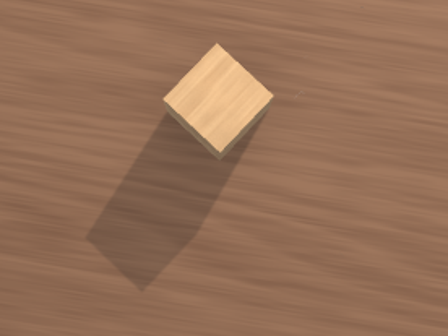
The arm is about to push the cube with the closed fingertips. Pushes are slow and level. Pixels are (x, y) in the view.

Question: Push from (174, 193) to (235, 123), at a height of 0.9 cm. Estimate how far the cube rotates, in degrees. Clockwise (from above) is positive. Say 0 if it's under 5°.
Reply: -56
